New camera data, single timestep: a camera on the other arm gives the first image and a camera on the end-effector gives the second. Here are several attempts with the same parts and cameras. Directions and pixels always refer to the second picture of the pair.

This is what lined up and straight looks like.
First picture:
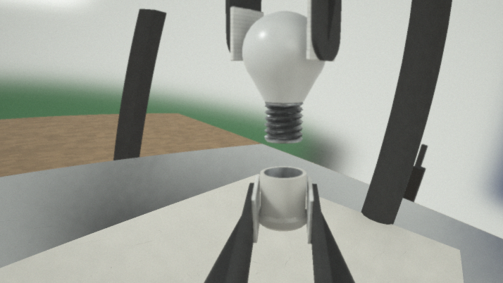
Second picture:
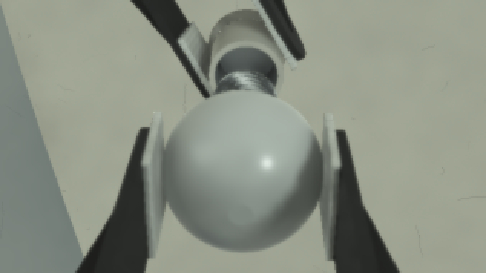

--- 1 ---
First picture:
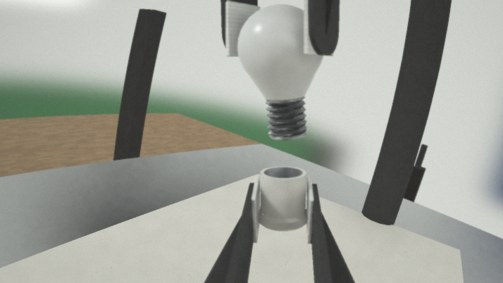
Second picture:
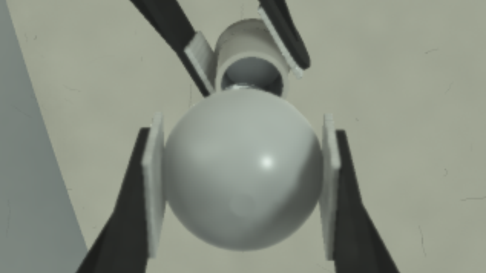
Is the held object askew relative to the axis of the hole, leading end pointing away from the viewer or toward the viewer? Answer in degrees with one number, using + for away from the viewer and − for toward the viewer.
7
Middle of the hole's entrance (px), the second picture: (252, 85)

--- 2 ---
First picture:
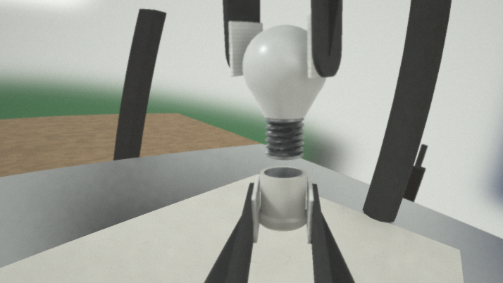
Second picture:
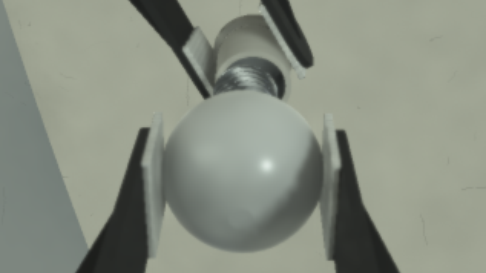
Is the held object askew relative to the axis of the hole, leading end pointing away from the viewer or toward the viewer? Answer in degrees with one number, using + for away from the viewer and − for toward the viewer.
0
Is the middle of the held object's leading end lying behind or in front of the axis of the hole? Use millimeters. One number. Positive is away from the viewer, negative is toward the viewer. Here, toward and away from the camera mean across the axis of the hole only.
-2.3
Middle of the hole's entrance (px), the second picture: (253, 86)
